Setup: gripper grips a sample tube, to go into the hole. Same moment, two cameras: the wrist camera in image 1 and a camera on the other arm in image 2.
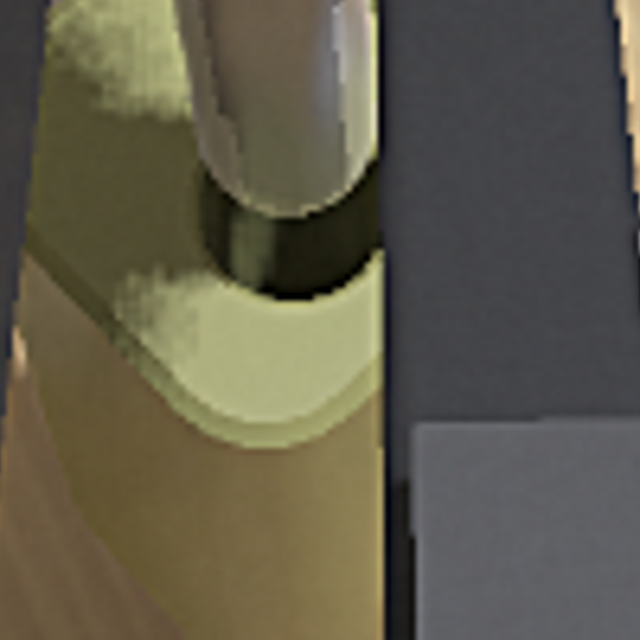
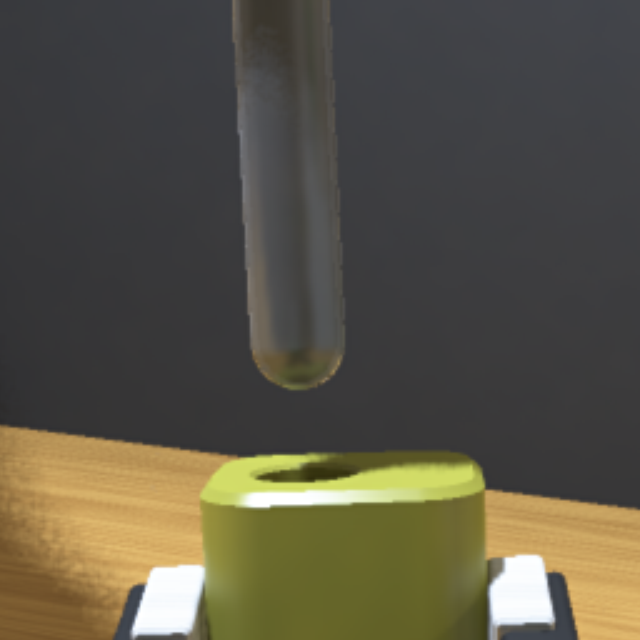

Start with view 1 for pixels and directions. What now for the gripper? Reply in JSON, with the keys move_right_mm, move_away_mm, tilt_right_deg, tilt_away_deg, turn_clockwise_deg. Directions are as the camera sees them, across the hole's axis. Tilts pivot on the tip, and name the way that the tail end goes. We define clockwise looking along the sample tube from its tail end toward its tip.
{"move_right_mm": -0.2, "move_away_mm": 0.0, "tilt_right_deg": 0, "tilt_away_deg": 1, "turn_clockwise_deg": 0}
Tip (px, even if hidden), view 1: (289, 150)
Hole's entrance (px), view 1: (292, 203)
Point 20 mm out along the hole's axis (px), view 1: (279, 97)
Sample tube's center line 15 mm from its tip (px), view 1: (279, 69)
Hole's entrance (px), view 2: (305, 472)
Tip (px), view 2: (300, 388)
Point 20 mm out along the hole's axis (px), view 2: (298, 308)
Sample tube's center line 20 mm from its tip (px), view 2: (291, 221)
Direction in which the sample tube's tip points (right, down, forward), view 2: [0.04, 0.99, 0.15]
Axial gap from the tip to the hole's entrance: 1.0 cm
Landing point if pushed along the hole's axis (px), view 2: (304, 472)
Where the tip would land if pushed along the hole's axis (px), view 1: (296, 203)
